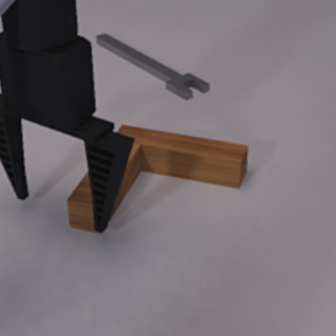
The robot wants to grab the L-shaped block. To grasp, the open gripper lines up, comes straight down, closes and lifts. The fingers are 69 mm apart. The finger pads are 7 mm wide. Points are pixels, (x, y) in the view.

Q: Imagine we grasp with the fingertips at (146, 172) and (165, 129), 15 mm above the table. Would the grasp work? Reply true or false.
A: true
